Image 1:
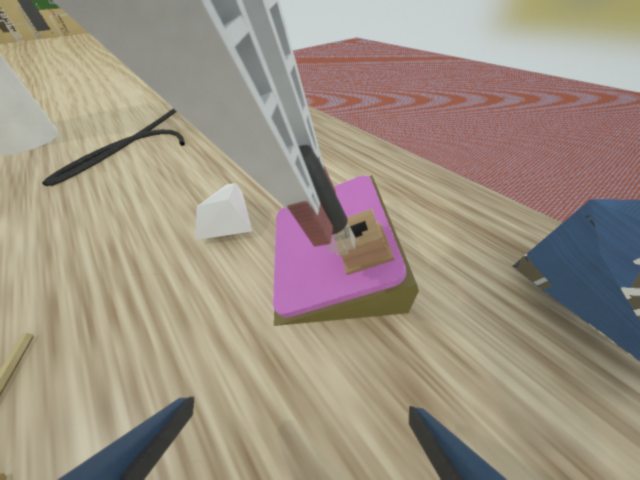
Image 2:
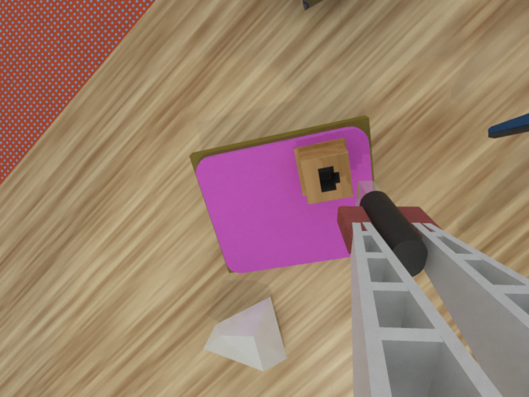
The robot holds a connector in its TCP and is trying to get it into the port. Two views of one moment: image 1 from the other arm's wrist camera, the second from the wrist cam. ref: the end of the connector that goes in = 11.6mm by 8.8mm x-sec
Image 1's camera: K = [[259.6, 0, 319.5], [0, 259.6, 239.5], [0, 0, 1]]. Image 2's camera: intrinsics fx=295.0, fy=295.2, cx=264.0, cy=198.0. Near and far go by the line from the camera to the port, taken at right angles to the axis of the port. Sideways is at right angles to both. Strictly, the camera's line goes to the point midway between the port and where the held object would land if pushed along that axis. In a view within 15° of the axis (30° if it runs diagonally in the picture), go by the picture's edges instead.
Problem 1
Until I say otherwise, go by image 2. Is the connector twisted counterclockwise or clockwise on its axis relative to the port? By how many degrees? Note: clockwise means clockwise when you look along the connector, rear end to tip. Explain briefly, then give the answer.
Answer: Across its tip, its midline runs from (354, 192) to (374, 192)
Matched to the port, that would run from (354, 194) to (374, 190)
So it's rolled about 12° clockwise
=> Clockwise, 12 degrees

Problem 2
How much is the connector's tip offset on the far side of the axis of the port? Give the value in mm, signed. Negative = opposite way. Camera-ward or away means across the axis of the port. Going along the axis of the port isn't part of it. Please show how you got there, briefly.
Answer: Image 2: tip at (364, 192), port at (327, 179)
Image 1: tip at (343, 245), port at (355, 229)
Let g be the gap along the axis, d the offset away from image 2's camera, and s the offset to the right in image 2
s ≈ 12.0 mm
In image 2 it looks 11.4 mm out along the axis: 0.38 g + 0.92 d - 0.1 s = 11.4
In image 1 it looks -4.5 mm out along the axis: 0.7 g - 0.12 d - 0.71 s = -4.5
Solving: g = 7.6 mm, d = 10.6 mm
=> 10.6
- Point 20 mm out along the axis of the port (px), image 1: (342, 202)
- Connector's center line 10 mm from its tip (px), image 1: (335, 232)
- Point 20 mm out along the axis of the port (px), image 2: (333, 196)
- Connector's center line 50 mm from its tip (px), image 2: (407, 258)
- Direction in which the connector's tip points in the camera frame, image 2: [0.06, -0.40, 0.91]
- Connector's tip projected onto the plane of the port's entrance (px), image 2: (360, 186)
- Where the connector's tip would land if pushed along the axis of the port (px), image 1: (348, 254)
